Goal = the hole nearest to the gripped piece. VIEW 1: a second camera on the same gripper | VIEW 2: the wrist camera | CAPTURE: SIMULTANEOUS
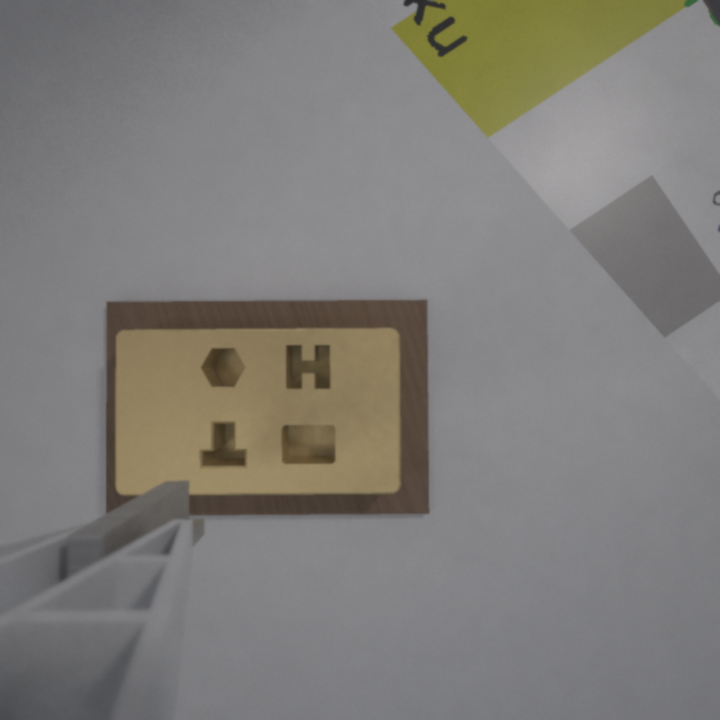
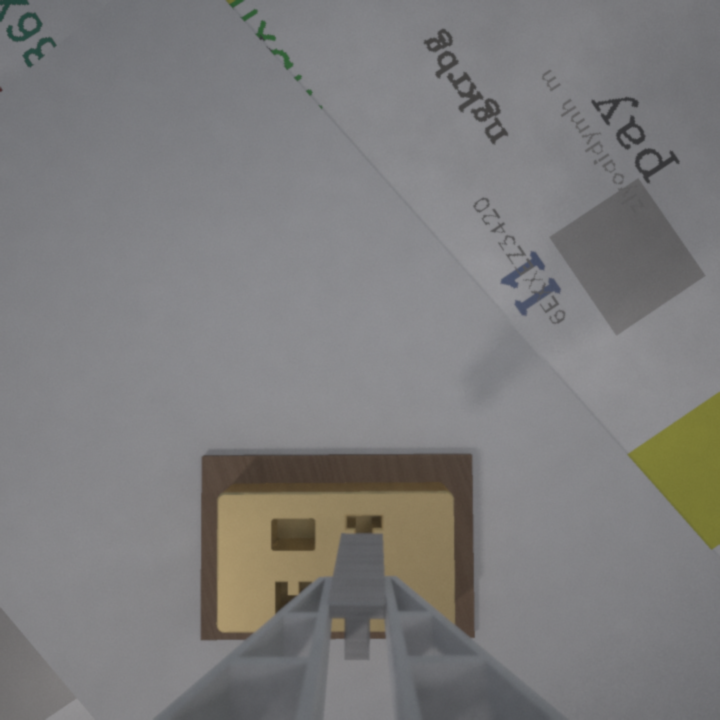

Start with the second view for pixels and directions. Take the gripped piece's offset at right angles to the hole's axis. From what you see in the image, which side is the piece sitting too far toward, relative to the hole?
The left
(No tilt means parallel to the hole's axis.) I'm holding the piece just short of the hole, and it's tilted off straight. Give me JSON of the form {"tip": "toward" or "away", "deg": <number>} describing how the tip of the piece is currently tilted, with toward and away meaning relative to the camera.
{"tip": "toward", "deg": 2}
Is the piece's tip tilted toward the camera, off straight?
Yes.
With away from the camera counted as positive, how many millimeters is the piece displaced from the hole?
-8 mm
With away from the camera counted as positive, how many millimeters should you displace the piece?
8 mm
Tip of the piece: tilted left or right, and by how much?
Right by 2°
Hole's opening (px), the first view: (223, 445)
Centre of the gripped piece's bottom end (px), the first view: (178, 507)
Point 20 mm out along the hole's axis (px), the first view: (204, 456)
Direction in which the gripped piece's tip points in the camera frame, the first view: [-0.04, 0.05, 1.00]
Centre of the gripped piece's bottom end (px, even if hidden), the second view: (362, 553)
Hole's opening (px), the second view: (364, 534)
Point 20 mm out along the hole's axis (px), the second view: (365, 552)
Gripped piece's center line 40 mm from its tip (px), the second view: (357, 623)
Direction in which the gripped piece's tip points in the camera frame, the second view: [0.03, 0.00, 1.00]
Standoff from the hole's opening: 44 mm
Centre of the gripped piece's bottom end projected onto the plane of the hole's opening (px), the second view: (361, 513)
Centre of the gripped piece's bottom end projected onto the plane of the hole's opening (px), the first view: (227, 469)
